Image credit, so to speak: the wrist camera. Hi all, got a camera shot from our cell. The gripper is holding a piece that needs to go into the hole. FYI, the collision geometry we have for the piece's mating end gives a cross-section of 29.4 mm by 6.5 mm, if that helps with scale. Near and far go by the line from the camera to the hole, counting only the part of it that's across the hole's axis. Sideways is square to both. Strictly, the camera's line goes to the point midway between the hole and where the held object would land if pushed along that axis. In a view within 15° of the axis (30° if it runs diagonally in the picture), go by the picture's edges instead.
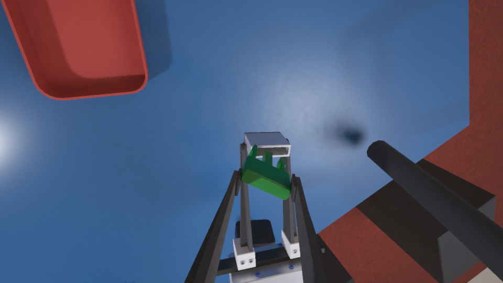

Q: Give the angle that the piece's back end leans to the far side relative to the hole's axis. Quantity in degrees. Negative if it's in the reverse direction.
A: -12
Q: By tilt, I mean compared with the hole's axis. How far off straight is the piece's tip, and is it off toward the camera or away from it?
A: 12°, away from the camera
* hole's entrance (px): [271, 151]
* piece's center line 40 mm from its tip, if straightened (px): [283, 181]
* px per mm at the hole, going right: 1.2
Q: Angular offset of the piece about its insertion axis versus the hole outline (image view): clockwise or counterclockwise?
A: clockwise
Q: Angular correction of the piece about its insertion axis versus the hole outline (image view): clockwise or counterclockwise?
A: counterclockwise
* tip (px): [267, 154]
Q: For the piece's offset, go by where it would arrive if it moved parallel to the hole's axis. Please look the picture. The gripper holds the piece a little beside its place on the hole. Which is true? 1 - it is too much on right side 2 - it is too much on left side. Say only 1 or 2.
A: 2
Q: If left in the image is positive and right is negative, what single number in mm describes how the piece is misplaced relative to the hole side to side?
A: +4 mm
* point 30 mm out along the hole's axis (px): [282, 170]
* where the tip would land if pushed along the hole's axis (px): [266, 152]
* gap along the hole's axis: 4 mm
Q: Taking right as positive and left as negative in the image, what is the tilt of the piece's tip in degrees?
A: 13°
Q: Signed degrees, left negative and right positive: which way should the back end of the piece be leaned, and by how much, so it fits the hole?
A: +13°
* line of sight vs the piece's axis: 24°
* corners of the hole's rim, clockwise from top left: [253, 148], [289, 146], [287, 154], [252, 156]
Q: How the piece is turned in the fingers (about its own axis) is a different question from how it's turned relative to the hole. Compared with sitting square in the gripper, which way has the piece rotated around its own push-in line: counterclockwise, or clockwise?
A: It has rotated clockwise, by 21 degrees.
